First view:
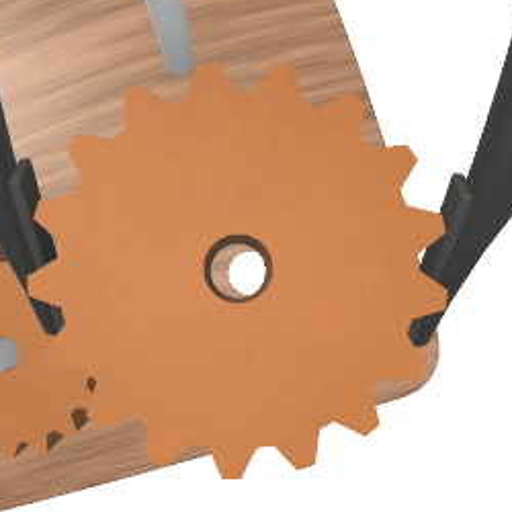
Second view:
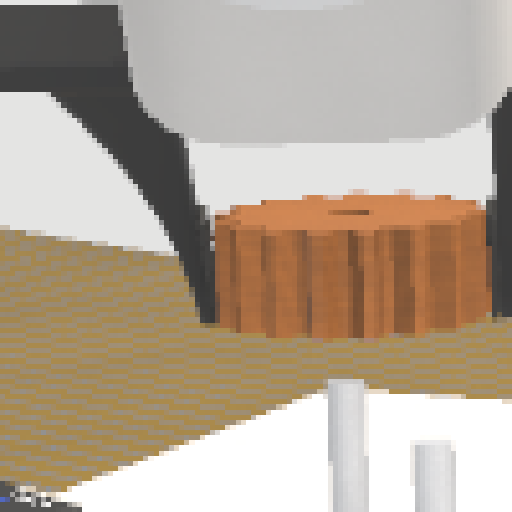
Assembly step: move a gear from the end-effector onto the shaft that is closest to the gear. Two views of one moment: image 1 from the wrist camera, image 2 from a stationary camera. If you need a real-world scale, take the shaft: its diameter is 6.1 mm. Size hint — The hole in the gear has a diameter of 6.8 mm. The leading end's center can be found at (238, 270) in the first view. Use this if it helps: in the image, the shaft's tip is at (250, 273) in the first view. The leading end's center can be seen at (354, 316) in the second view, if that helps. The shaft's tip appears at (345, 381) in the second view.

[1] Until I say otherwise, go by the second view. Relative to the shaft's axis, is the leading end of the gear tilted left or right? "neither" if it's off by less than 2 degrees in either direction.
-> neither

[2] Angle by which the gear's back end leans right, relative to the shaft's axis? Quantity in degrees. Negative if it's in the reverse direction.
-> 0

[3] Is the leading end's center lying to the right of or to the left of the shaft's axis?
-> Right

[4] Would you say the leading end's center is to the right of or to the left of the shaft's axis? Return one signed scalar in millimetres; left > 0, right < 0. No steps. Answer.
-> -1.8

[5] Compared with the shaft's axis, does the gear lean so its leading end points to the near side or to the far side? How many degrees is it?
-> 0 degrees

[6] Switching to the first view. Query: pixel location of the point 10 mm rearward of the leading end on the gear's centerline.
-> (238, 269)

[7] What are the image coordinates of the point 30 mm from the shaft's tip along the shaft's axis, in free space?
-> (258, 268)

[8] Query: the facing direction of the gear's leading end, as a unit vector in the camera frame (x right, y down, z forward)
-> [-0.01, -0.19, 0.98]

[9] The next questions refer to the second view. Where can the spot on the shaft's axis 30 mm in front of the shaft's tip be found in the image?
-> (337, 186)

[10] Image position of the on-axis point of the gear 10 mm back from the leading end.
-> (351, 251)

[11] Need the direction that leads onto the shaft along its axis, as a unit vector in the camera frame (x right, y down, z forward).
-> [0.03, 0.92, 0.38]

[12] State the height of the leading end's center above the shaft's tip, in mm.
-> 10.1 mm

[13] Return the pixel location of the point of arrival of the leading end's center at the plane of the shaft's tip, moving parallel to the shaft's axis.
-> (356, 381)

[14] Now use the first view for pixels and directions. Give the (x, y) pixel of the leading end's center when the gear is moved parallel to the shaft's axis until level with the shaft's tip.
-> (237, 272)
